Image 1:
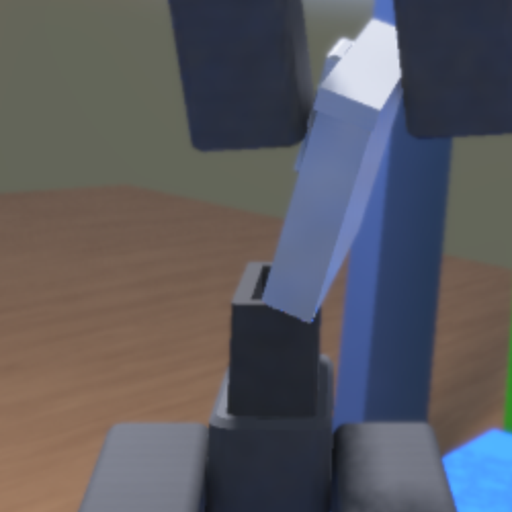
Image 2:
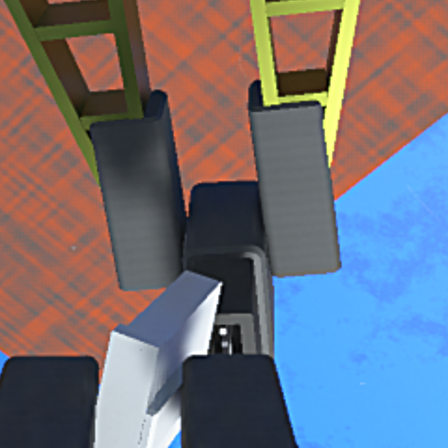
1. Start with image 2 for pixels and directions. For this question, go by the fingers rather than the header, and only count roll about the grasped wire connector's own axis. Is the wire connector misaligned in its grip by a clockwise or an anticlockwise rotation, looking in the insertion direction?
Clockwise

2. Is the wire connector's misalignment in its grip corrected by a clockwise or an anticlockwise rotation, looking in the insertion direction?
Anticlockwise

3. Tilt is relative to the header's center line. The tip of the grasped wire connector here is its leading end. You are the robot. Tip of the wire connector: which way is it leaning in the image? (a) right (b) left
a

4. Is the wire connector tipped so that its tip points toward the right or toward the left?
Its tip points toward the right.

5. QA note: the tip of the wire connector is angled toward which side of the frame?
Right

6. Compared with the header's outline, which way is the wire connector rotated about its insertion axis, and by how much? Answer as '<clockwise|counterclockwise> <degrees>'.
clockwise 12.9

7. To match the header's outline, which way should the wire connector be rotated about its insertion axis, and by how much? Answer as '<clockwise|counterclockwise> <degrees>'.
counterclockwise 12.9

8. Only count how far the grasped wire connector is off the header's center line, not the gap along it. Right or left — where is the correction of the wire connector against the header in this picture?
Right

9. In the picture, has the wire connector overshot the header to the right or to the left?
It has overshot to the left.

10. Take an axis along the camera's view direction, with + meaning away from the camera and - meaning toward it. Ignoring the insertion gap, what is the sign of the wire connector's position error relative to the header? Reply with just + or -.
-

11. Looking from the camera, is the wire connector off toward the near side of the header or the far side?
Near side

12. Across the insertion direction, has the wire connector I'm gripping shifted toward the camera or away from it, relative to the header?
It has shifted toward the camera.

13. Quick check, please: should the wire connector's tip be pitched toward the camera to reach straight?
Yes

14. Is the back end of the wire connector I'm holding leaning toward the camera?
Yes.

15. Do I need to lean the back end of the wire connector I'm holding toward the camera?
No.
